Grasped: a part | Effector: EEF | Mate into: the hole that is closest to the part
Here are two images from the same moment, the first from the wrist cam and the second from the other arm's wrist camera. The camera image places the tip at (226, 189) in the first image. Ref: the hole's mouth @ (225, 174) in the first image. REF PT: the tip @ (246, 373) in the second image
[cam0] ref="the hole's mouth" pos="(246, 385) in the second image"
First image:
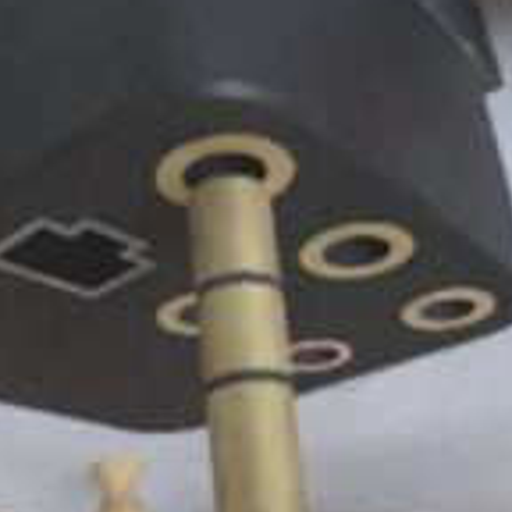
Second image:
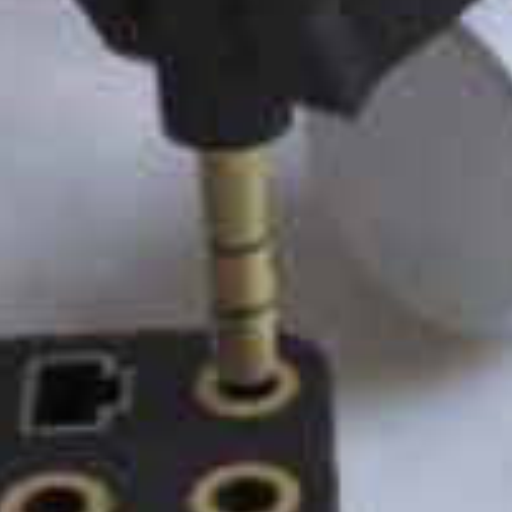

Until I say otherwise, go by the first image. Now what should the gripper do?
It's lined up and straight, so push it straight in.
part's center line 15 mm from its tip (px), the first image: (246, 364)
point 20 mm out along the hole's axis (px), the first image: (250, 411)
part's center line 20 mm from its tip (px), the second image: (233, 209)
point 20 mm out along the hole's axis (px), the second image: (233, 222)
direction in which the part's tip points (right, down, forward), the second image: [-0.01, 0.80, 0.60]
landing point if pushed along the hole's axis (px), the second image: (247, 384)
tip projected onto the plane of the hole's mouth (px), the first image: (225, 173)
